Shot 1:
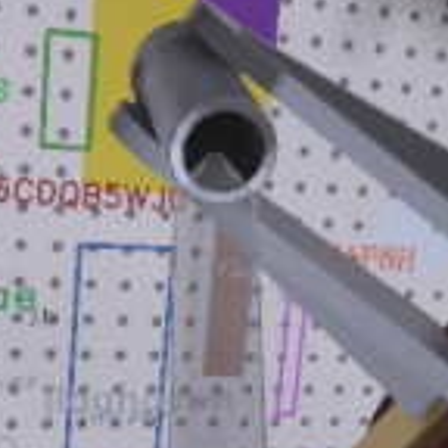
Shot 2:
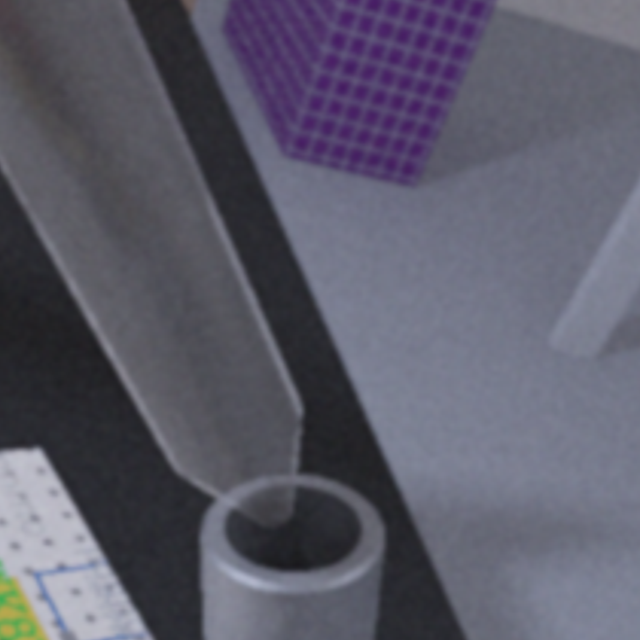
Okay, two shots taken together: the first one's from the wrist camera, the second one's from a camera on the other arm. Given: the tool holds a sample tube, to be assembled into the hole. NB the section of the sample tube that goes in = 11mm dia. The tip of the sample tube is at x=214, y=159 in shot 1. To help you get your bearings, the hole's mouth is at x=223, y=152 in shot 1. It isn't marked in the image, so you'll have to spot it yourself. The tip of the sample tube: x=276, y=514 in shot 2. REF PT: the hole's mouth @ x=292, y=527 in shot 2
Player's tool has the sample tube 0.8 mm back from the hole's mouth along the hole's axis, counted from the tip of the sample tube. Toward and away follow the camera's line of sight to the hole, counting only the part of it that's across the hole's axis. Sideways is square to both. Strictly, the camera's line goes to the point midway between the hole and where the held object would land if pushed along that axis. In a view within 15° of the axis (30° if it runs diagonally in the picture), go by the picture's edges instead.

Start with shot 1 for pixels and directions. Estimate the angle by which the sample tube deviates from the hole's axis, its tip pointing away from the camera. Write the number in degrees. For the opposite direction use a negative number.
-15
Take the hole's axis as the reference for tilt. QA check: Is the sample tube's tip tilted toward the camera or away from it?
The tip is tilted 15° toward the camera.
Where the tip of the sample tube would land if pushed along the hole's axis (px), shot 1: x=213, y=157
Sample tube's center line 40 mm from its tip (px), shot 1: x=216, y=381
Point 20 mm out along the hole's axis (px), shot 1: x=250, y=204
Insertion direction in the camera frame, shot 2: [0.00, 0.74, 0.67]
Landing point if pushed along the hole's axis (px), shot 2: x=276, y=522
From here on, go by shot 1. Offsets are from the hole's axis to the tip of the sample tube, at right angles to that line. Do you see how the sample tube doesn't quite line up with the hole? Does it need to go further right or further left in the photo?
It needs to go further right.
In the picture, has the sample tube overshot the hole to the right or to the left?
It has overshot to the left.
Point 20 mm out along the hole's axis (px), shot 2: x=301, y=313
